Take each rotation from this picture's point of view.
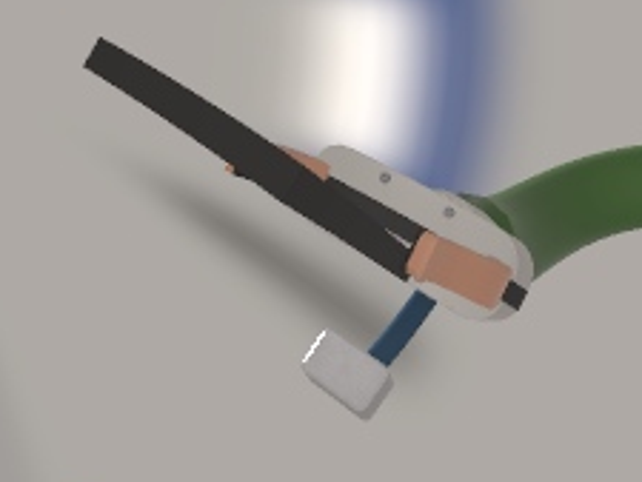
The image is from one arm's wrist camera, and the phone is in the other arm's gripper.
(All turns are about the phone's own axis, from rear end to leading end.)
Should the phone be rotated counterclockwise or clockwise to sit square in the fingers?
Counterclockwise

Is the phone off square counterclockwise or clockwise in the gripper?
Clockwise

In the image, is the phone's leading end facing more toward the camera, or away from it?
Toward
